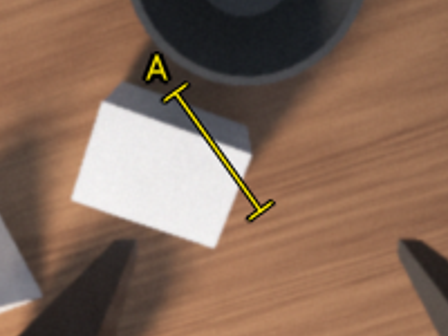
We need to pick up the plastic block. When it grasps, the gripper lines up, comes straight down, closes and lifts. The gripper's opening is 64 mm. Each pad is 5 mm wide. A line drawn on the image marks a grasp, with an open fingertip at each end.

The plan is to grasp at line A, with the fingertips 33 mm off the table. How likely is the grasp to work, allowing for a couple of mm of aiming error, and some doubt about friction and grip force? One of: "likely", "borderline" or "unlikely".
unlikely
